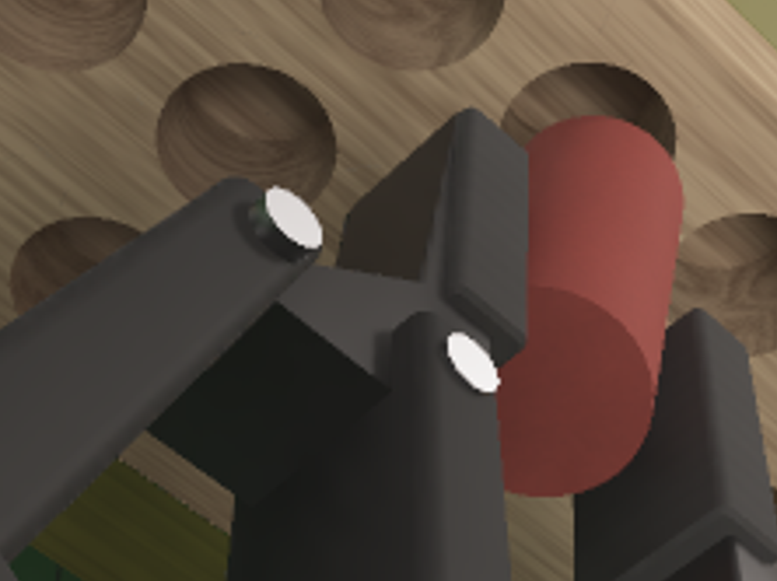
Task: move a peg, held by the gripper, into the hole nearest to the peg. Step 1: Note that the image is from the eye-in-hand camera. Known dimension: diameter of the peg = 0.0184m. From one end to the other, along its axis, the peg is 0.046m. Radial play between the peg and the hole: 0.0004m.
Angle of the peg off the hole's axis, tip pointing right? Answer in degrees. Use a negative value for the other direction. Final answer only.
8

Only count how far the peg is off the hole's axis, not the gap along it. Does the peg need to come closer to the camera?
Yes.

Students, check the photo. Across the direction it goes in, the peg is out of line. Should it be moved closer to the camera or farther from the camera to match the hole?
Closer

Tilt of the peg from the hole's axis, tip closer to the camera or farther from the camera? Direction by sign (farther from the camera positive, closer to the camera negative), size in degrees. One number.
10

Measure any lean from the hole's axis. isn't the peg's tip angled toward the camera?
no

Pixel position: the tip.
(594, 200)

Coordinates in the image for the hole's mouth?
(587, 144)

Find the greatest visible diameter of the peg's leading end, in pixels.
177 px

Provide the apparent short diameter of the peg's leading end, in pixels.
166 px

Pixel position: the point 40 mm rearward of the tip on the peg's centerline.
(546, 362)

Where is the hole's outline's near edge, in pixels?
(578, 62)

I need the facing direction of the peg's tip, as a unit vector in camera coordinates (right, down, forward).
[0.13, -0.36, 0.92]

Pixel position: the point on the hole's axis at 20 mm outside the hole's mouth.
(597, 238)

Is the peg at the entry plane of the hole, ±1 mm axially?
no

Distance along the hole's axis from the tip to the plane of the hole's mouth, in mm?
8.2 mm

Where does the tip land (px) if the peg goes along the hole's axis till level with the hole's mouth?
(590, 164)
